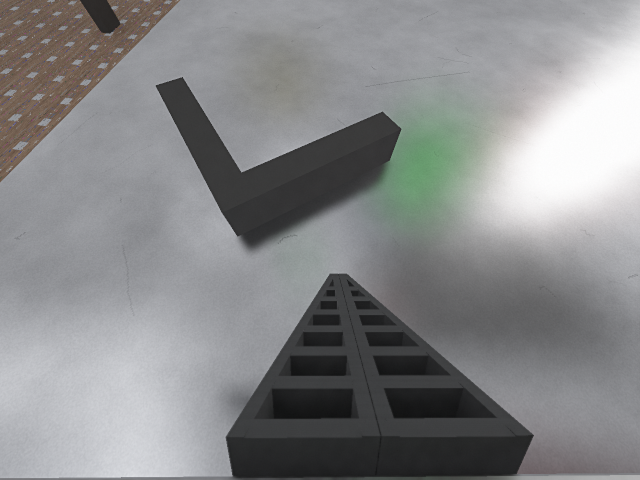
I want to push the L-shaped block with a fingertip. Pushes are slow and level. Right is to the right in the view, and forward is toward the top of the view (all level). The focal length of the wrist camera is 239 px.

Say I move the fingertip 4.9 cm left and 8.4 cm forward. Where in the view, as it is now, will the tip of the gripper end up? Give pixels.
(253, 149)

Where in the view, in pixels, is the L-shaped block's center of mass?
(260, 157)

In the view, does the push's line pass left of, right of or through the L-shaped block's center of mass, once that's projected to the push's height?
Through it

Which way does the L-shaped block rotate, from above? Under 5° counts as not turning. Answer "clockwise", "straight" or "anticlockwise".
straight
